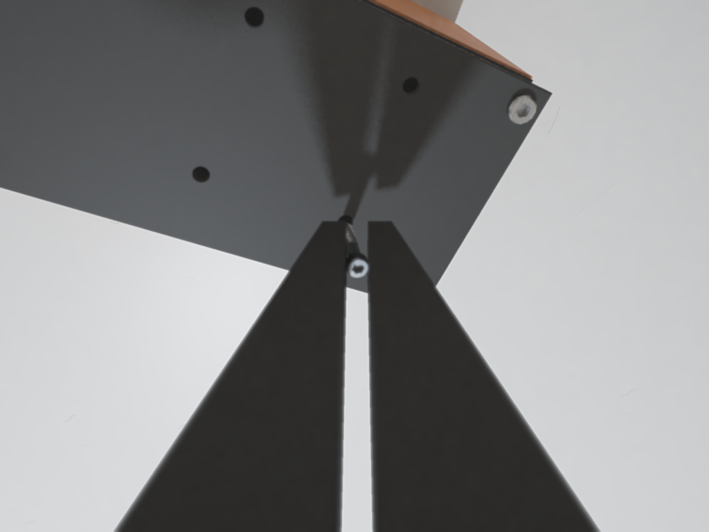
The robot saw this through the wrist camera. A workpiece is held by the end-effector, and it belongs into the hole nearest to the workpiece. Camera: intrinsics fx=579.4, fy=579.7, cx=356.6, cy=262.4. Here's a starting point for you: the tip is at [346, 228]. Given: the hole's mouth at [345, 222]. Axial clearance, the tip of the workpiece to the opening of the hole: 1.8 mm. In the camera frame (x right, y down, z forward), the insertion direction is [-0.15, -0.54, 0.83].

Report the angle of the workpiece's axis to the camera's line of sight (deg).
28°
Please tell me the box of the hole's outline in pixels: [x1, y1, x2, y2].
[337, 215, 353, 229]
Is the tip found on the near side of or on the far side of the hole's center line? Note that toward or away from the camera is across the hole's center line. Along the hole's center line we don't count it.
far side
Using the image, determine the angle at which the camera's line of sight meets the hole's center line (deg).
30°
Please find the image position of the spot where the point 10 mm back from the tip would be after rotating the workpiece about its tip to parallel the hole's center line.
[352, 251]
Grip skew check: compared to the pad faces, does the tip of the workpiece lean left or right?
left
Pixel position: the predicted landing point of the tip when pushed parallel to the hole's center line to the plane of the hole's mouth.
[345, 225]
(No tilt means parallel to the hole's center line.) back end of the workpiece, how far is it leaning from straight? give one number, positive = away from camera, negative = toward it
-2°
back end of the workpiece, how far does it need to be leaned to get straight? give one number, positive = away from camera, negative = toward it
+2°
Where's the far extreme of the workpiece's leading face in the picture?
[347, 234]
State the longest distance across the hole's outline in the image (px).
16 px
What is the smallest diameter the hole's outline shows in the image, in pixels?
14 px
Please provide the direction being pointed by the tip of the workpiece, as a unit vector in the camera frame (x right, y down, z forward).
[-0.15, -0.50, 0.85]
